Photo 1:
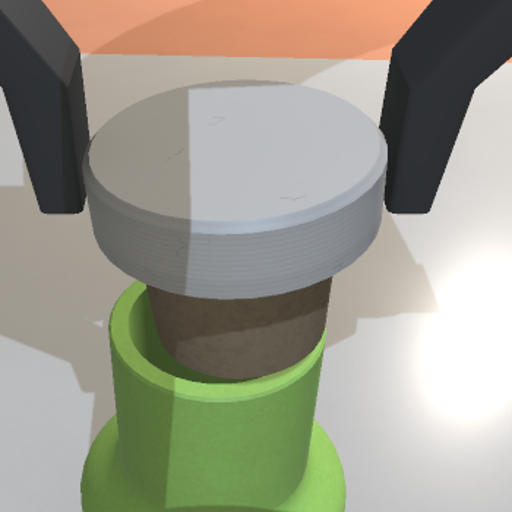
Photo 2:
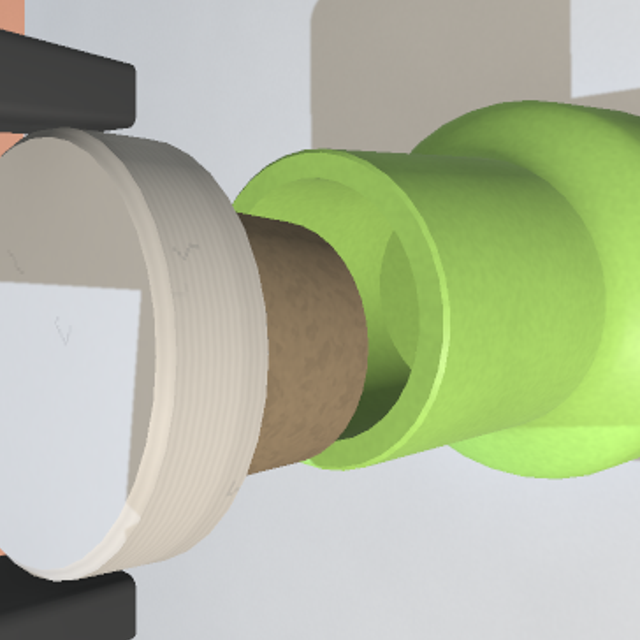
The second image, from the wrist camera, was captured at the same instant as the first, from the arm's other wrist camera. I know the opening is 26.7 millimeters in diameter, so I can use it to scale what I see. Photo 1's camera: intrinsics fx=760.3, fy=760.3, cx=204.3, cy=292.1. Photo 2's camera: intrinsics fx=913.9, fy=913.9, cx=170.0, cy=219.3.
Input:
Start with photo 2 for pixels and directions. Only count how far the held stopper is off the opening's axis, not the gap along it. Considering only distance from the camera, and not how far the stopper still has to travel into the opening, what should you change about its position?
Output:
Move it closer to the camera
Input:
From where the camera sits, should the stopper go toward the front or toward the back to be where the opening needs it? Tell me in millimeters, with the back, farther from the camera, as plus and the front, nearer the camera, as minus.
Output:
-3 mm
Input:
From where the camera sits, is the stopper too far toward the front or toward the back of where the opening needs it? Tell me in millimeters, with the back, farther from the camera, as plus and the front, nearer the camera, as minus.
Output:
+3 mm
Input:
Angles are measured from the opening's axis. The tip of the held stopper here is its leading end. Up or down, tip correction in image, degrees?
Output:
Up 4°
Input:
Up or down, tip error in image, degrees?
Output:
Down 4°
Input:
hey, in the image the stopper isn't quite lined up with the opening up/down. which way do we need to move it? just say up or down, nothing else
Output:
up
